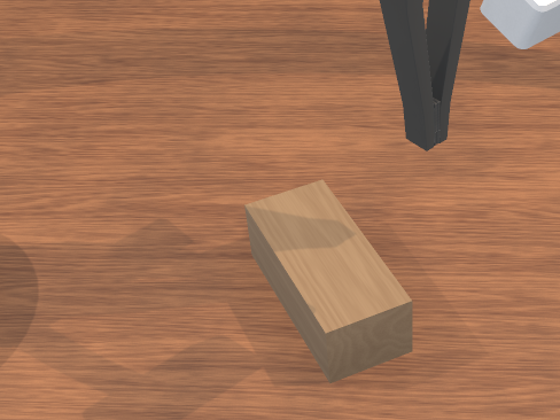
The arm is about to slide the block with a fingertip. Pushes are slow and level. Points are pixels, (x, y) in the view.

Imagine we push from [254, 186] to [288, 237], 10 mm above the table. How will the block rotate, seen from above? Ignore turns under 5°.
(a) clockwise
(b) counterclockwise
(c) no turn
c
